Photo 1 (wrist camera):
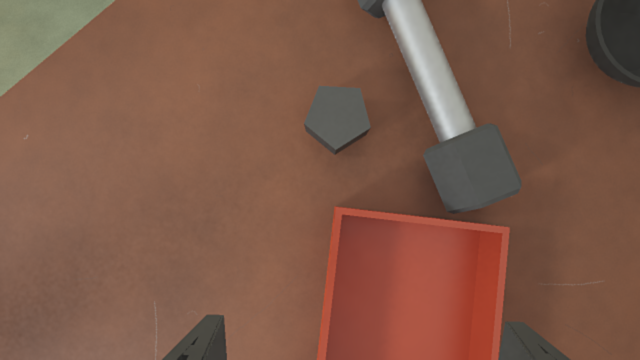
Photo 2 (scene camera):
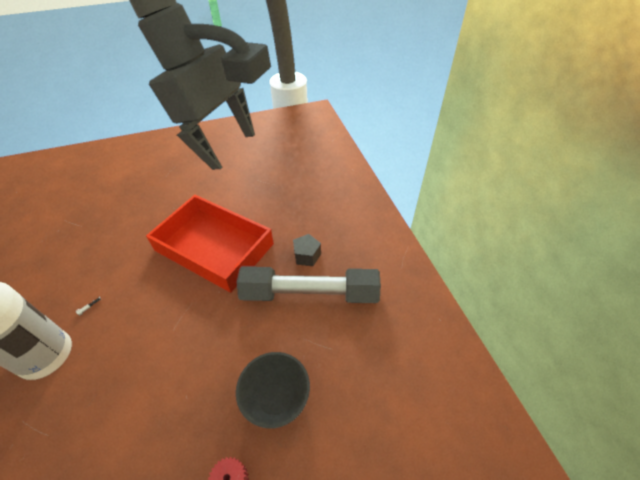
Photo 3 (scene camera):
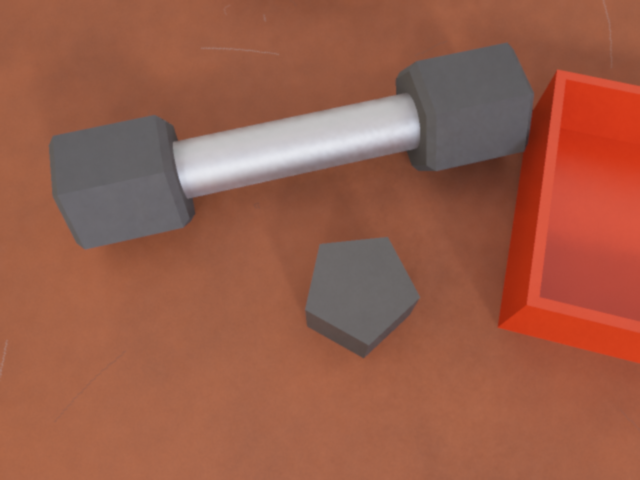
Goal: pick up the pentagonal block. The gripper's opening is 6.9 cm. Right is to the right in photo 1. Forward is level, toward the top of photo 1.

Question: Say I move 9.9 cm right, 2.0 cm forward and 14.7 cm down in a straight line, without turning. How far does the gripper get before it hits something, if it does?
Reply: About 16.4 cm
